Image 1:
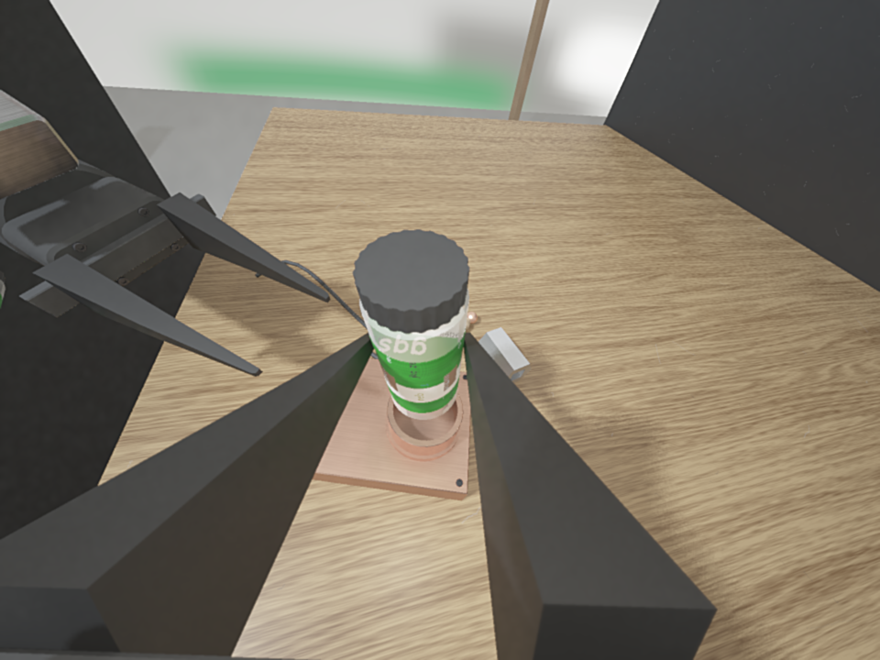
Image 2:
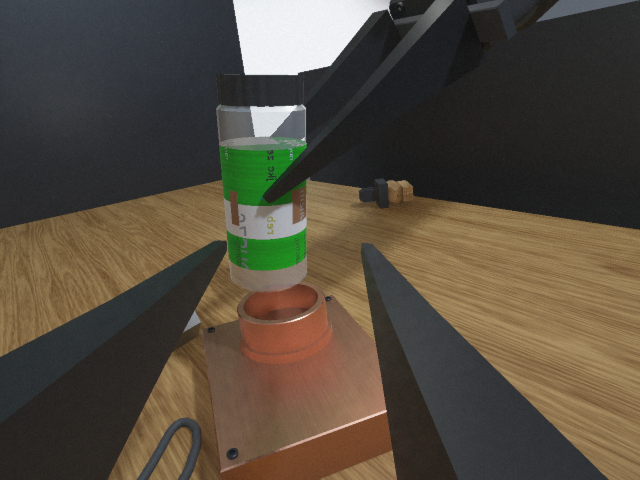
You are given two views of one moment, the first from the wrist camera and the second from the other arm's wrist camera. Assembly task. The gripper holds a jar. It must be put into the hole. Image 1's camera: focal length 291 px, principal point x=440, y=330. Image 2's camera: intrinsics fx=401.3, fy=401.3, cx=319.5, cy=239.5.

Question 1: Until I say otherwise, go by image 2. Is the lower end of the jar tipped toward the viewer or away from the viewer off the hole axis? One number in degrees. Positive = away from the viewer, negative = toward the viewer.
+4.1

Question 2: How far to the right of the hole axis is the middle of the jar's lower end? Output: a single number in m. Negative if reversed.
-0.0041

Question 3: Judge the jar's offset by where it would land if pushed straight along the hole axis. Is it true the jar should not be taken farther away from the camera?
No

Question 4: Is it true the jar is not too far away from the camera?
Yes

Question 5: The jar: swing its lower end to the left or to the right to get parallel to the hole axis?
Right

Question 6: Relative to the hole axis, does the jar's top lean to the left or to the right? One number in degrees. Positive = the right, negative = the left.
+6.2
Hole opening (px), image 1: x=425, y=407
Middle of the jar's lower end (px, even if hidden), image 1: x=424, y=387
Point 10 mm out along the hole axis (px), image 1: x=426, y=400
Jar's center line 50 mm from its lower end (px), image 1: x=419, y=343
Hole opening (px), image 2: x=280, y=300
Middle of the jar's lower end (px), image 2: x=269, y=275
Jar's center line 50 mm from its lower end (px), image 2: x=264, y=182
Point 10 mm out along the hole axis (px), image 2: x=278, y=284
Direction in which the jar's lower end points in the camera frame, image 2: [-0.01, 0.92, 0.38]
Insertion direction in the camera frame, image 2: [0.11, 0.94, 0.33]
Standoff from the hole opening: 0.0172 m
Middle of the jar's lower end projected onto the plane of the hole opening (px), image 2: x=273, y=304
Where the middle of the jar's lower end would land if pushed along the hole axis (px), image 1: x=423, y=400

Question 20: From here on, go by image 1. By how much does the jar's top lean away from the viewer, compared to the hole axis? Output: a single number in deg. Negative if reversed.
-5.4

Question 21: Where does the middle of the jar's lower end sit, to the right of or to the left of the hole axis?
Left
